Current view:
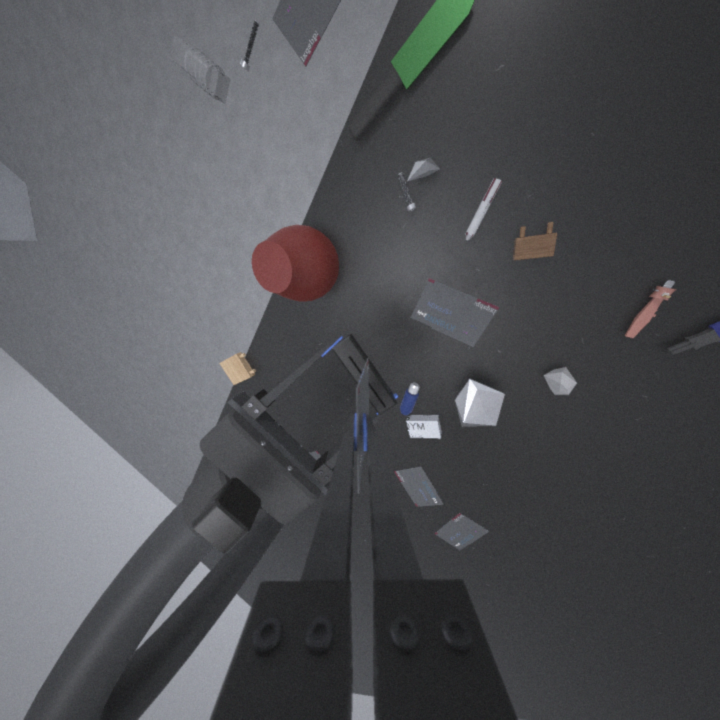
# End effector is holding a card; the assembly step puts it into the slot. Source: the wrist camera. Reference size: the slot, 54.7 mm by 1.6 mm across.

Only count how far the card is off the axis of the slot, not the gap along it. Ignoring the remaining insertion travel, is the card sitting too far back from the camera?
Yes.
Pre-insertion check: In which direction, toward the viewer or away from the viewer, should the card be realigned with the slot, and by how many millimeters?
Toward the viewer, 4 mm
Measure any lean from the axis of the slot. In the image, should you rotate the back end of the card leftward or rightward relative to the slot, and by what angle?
Rightward, 5°
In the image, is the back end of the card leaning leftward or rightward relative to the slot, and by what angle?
Leftward, 5°
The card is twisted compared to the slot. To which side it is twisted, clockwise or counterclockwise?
Clockwise
